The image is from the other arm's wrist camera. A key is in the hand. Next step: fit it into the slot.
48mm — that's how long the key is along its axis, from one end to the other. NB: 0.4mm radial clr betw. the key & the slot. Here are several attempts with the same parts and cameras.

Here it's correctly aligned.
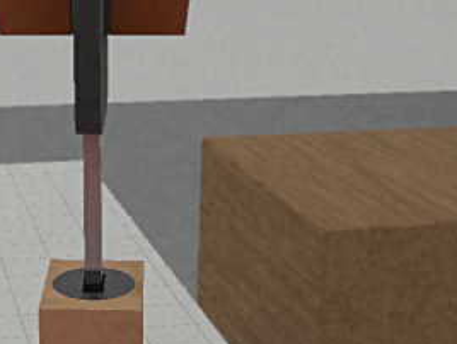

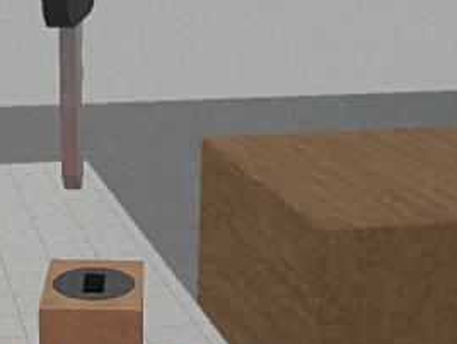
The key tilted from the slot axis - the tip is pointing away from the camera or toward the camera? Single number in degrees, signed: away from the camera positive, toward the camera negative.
0.0

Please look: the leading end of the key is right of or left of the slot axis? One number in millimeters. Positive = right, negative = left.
-2.8

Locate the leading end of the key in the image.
(73, 187)

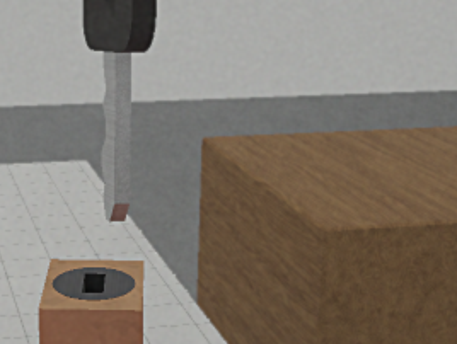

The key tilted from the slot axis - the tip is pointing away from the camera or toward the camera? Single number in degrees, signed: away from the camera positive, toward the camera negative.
-9.3

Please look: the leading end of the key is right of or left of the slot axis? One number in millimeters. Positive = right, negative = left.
+3.2

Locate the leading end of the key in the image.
(115, 220)

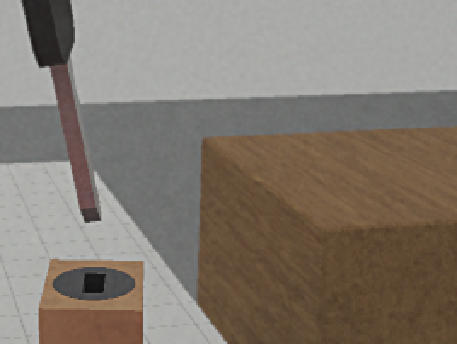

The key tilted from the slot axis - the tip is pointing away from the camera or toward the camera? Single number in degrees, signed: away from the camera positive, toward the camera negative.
+0.7

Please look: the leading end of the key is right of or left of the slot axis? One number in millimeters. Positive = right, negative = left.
0.0

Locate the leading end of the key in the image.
(93, 219)

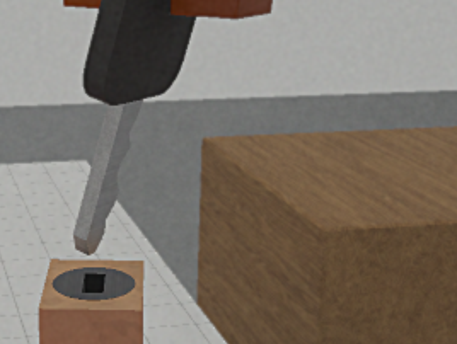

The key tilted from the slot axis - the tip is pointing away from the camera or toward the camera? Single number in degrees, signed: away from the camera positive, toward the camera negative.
+2.0

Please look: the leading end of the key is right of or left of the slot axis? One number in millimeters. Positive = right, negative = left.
-1.2

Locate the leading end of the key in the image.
(85, 251)
